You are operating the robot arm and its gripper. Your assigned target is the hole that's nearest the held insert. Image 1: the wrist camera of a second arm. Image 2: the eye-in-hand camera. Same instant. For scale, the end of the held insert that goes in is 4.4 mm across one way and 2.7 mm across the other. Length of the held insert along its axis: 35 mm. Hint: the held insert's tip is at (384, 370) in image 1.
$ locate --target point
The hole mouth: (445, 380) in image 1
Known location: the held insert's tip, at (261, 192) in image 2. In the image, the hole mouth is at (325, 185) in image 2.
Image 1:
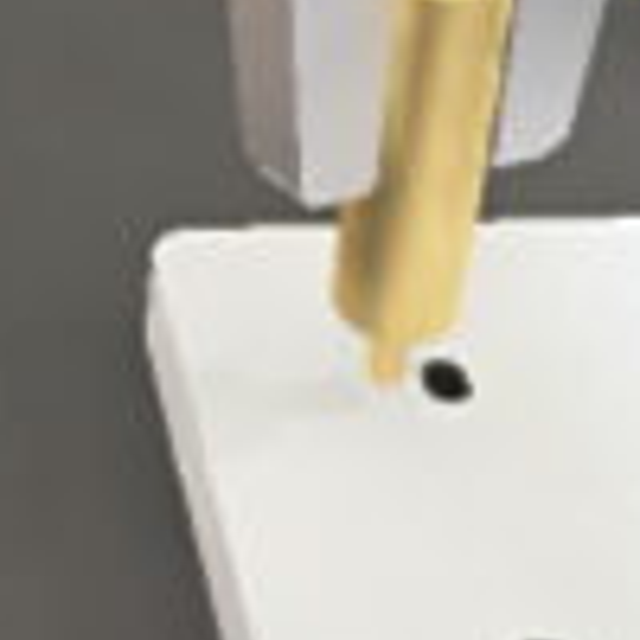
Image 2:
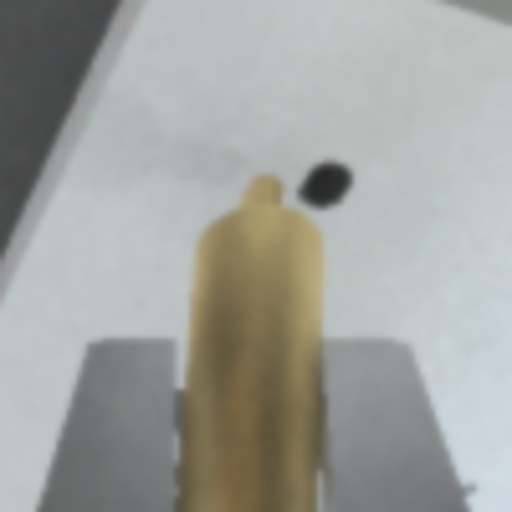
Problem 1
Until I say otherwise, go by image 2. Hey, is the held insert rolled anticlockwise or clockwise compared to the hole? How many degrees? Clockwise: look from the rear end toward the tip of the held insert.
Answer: Unclear from this view: somewhere between 29° clockwise and 2° anticlockwise. I'd look again from closer, or from another side.
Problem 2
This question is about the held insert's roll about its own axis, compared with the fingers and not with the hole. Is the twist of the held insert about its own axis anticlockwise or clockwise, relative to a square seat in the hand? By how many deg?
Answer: Unclear from this view: probably between 34° clockwise and 3° clockwise. A closer look or another angle would help.
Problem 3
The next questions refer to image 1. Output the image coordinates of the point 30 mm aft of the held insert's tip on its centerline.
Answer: (434, 23)
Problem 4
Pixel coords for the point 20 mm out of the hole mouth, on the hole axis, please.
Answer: (480, 158)
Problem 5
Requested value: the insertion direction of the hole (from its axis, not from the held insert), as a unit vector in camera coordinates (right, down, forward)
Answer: [-0.04, 0.80, 0.59]
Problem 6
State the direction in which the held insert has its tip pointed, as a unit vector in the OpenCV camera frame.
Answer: [-0.04, 0.80, 0.59]
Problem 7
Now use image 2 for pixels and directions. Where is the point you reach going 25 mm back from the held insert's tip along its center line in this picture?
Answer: (249, 451)
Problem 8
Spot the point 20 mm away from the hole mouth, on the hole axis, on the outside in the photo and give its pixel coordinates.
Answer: (322, 384)
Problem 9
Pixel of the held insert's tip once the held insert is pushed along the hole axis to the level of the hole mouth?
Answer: (262, 174)
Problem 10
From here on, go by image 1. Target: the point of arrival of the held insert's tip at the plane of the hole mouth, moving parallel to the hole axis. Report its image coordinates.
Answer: (381, 390)
